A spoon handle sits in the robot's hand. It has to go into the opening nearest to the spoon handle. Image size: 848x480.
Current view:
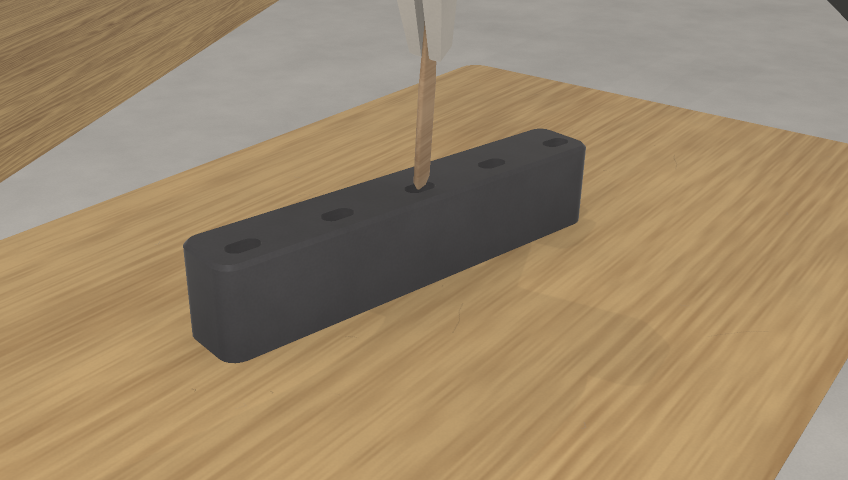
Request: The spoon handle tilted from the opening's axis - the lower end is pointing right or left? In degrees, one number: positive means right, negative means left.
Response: -2

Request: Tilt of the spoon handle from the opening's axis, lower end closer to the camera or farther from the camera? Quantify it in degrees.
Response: 19° farther

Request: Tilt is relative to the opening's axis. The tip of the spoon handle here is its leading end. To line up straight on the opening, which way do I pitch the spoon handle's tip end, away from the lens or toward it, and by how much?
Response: Toward the lens, 19°

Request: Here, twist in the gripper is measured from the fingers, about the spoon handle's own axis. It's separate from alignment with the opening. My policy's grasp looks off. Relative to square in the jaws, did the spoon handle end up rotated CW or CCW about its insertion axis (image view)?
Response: CW

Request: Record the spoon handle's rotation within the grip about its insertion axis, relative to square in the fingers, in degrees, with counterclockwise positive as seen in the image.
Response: -13°

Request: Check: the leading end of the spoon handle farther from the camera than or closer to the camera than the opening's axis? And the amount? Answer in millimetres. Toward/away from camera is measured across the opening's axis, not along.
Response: 2.2 mm closer
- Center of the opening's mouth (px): (419, 187)
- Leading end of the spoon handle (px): (421, 185)
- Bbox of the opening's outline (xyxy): [404, 181, 435, 193]
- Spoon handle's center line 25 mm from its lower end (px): (424, 137)
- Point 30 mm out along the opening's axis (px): (421, 116)
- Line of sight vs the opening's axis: 67°
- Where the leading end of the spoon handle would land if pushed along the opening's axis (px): (421, 189)
